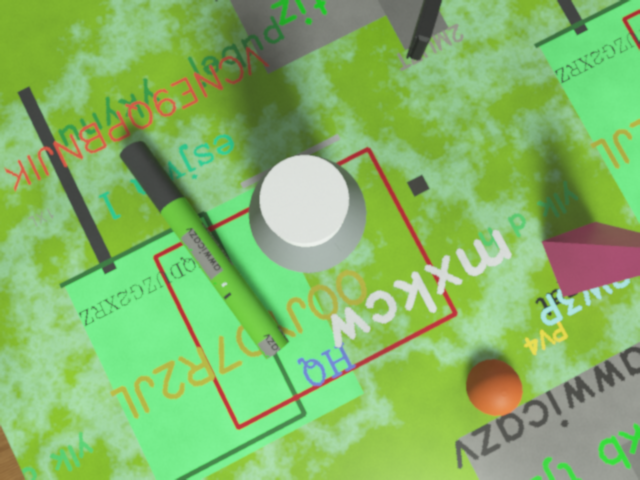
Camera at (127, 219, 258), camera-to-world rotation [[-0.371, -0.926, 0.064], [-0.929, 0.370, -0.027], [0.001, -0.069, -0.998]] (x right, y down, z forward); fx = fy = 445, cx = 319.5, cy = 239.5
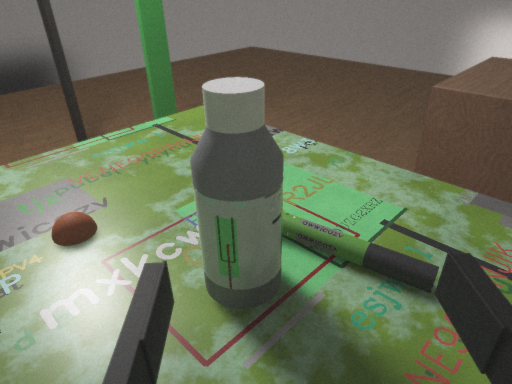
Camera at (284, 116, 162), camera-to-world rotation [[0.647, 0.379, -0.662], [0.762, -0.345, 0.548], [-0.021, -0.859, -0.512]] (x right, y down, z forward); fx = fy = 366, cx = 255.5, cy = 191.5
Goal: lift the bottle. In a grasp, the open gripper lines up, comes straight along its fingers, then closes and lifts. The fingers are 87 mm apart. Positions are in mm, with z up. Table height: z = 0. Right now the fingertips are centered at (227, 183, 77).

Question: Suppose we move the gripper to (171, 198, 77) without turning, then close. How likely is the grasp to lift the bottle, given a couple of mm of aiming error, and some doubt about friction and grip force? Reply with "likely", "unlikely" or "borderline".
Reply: unlikely

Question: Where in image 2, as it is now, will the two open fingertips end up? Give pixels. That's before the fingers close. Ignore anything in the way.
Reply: (139, 199) and (333, 193)

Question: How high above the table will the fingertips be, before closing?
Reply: 77 mm

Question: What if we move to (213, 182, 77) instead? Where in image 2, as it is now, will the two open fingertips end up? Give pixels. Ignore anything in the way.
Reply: (146, 262) and (399, 255)
